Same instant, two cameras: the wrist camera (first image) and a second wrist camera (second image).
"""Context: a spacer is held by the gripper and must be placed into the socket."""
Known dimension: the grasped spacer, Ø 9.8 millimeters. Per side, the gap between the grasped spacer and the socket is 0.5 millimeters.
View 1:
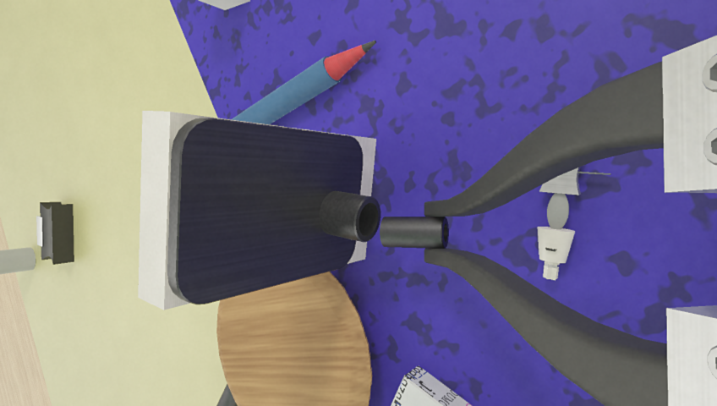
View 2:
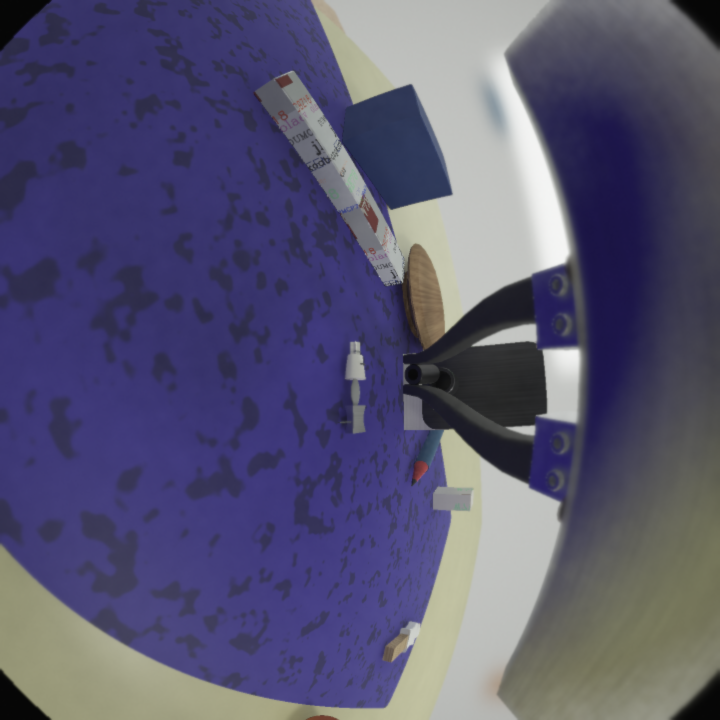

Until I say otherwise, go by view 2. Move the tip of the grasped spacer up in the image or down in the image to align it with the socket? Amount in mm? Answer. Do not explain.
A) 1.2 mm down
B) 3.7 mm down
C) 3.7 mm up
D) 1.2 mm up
B
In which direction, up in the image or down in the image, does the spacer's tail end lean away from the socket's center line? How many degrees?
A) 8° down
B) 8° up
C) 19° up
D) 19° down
A
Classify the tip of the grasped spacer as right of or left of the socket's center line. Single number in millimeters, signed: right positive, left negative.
-4.4
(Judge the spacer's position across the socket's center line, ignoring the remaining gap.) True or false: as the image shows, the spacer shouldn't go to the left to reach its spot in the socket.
True
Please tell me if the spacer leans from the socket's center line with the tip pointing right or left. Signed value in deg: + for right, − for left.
12
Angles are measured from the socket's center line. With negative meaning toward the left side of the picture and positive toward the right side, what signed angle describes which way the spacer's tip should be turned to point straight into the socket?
-12°
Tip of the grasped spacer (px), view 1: [385, 231]
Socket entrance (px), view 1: [368, 219]
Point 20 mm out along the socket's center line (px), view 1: [425, 230]
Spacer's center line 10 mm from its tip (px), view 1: [415, 232]
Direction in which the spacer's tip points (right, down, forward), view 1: [-0.92, 0.01, 0.40]
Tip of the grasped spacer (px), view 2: [431, 373]
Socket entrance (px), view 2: [441, 381]
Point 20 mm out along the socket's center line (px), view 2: [432, 376]
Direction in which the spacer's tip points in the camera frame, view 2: [0.64, 0.02, 0.77]
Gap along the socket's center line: 3.7 mm
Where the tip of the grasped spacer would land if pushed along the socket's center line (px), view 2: [432, 374]
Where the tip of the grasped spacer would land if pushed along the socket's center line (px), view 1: [375, 229]
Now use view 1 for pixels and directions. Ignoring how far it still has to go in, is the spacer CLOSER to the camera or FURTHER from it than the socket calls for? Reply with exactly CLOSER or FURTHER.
FURTHER
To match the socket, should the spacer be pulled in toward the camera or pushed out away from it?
Pulled in
